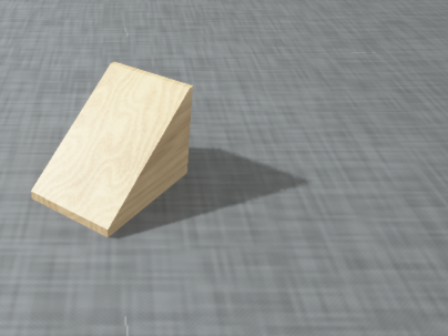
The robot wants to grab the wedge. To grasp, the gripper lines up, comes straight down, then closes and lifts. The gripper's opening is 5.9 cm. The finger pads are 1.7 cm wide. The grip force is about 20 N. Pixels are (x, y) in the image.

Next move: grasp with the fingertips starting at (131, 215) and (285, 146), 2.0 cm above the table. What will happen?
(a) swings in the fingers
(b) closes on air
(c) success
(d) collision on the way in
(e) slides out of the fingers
b
